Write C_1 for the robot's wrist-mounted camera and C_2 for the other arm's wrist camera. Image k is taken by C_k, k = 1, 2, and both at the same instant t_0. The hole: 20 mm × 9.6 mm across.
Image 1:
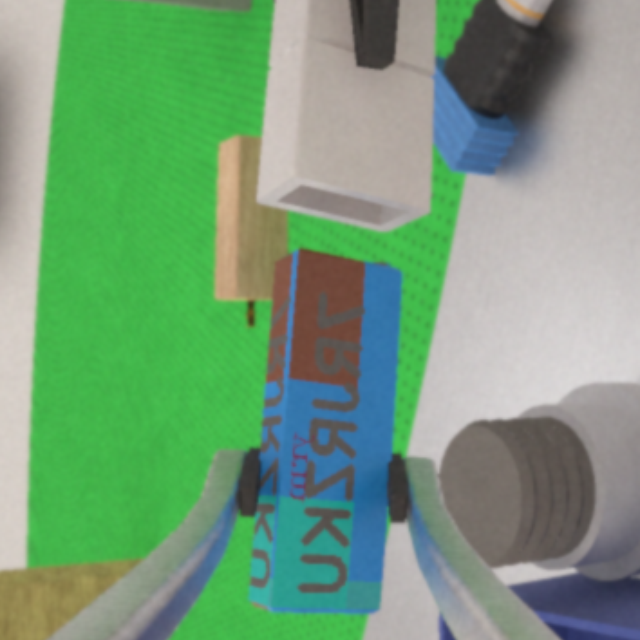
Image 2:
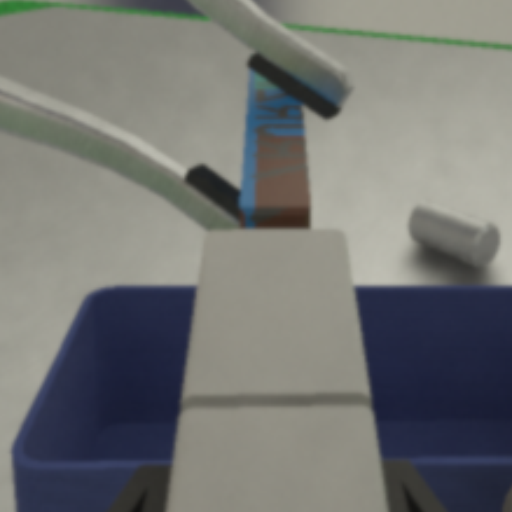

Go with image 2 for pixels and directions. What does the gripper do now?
It's lined up and straight, so guide it straight in.

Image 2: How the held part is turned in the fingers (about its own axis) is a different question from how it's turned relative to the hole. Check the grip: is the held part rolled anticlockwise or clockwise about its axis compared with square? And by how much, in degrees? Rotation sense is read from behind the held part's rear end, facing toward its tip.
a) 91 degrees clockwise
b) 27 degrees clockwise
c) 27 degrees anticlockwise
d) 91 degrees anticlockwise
b
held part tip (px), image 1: (339, 262)
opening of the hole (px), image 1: (343, 206)
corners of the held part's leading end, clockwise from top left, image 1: (281, 257), (300, 247), (396, 268), (374, 276)
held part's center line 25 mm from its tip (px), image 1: (328, 416)
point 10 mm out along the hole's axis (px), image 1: (339, 264)
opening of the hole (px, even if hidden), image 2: (274, 328)
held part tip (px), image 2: (274, 277)
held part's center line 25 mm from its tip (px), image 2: (274, 180)
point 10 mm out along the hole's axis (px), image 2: (274, 275)
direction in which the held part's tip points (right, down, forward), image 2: [0.06, 0.38, -0.92]
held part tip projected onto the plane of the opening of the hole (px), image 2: (275, 328)
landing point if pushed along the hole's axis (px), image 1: (343, 206)

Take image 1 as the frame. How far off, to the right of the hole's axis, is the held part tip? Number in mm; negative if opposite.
0
